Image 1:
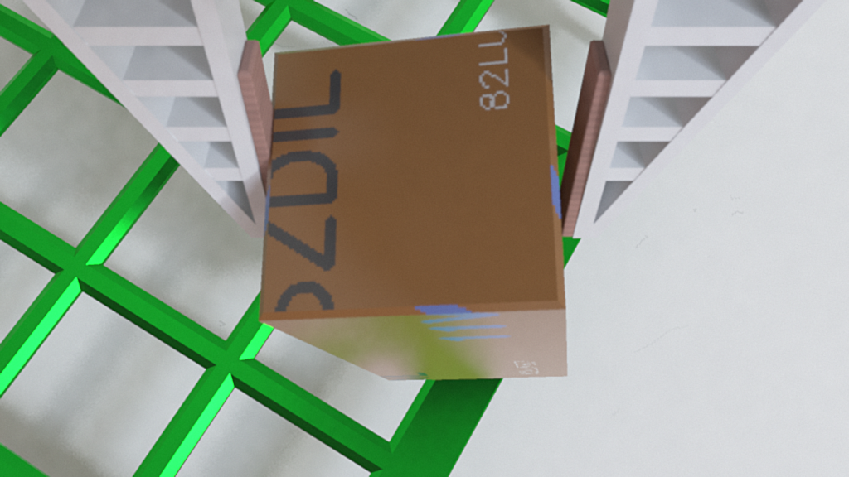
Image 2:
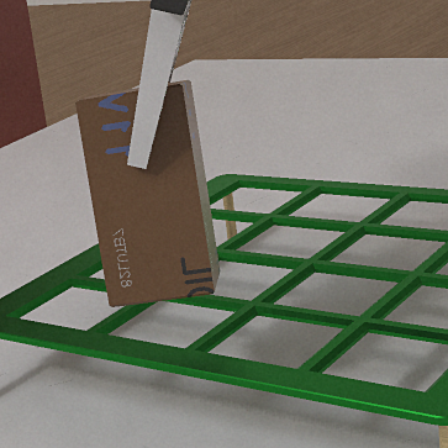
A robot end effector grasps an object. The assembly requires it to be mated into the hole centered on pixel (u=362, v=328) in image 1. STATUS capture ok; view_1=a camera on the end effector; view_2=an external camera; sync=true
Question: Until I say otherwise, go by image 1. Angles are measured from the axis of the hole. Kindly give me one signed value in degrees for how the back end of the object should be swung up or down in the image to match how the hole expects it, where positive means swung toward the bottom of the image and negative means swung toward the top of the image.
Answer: -3°

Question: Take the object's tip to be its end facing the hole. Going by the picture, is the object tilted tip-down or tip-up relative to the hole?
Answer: tip-up

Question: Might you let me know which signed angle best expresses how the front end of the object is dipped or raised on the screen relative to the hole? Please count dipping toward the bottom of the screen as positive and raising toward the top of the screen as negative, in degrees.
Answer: -3°

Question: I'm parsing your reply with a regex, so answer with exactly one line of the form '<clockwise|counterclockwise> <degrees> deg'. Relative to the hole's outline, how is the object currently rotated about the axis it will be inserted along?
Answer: counterclockwise 31 deg

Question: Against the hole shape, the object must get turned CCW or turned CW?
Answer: CW

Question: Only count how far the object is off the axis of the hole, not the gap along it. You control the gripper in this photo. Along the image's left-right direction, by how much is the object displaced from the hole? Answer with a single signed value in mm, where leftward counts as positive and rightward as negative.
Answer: -23.9 mm

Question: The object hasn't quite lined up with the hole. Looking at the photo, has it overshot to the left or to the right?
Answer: It has overshot to the right.

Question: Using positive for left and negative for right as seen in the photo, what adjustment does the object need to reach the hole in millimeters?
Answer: +23.9 mm

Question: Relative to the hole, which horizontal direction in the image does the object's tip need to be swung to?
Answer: Left

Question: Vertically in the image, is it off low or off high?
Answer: High
